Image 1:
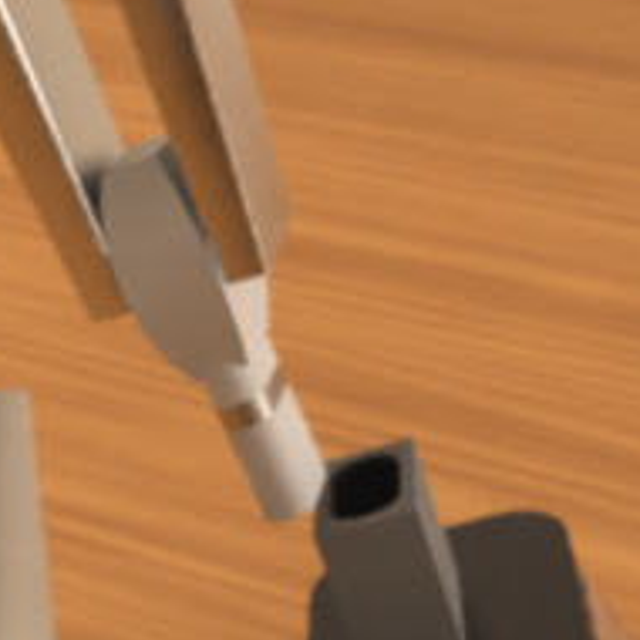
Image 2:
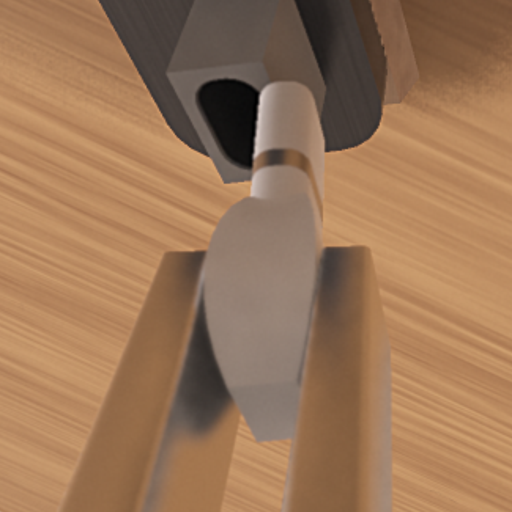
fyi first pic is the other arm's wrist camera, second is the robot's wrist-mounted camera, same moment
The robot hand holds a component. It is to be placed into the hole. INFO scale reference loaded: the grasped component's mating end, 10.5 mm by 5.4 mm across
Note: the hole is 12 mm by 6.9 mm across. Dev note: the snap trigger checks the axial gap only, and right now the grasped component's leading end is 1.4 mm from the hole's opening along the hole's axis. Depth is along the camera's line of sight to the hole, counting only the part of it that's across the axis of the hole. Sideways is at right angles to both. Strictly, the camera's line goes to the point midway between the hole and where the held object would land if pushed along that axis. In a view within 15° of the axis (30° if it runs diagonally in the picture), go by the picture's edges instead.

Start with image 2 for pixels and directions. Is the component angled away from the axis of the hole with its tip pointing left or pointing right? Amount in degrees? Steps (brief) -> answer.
Tip at (293, 119)
30 mm back along its center line: (279, 347)
If it were straight, that would be at (245, 335)
The difference has a component of 36.7 px right
At about 12.11 px/mm, that's 36.7 / 12.11 = 3.0 mm
Its rear end leans asin(3.0 / 30) = 6° that way, so its tip points left
So: Left, 6°
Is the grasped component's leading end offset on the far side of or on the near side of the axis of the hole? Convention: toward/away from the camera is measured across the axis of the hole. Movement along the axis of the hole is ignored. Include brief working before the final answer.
Image 2: tip at (293, 119), hole at (242, 126)
Image 1: tip at (296, 496), hole at (364, 485)
Let g be the gap along the axis, d the offset away from image 2's camera, and s the offset to the right in image 2
s ≈ 4.9 mm
In image 2 it looks -2.5 mm out along the axis: 0.65 g + 0.76 d - 0.03 s = -2.5
In image 1 it looks 1.2 mm out along the axis: 0.89 g + 0.35 d + 0.29 s = 1.2
Solving: g = 1.5 mm, d = -4.3 mm
So: Near side
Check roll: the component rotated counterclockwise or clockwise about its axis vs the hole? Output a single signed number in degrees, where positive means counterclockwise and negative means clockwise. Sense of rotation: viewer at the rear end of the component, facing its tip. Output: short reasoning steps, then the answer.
Across its tip, its midline runs from (269, 120) to (318, 117)
Matched to the hole, that would run from (270, 123) to (317, 115)
So it's rolled about 7° clockwise
So: -7
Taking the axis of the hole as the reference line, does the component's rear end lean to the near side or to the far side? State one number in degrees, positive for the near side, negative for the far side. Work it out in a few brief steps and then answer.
If it were straight, the component would be seen about 39° from end-on
It's seen about 41° from end-on
Its rear end leans 41 - 39 = 2° to the far side, so its tip points to the near side
So: -2
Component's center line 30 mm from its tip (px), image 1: (171, 219)
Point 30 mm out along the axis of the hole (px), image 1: (264, 206)
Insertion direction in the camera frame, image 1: [0.35, 0.83, 0.44]
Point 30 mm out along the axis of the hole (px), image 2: (182, 338)
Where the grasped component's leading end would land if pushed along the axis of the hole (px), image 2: (295, 111)
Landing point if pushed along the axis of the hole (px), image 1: (301, 509)
